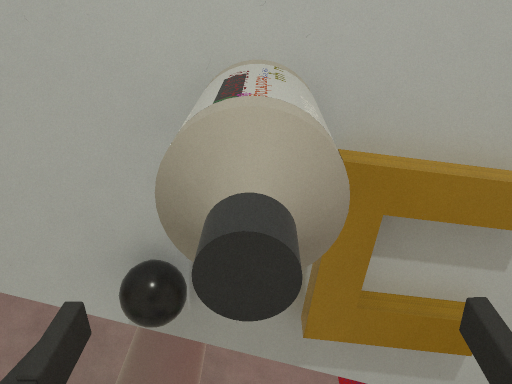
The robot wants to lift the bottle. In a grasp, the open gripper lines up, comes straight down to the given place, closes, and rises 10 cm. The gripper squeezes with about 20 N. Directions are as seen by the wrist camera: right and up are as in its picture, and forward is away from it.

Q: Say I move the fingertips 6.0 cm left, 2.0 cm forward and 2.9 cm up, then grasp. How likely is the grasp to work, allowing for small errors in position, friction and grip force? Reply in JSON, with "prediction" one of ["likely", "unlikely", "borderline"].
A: {"prediction": "unlikely"}
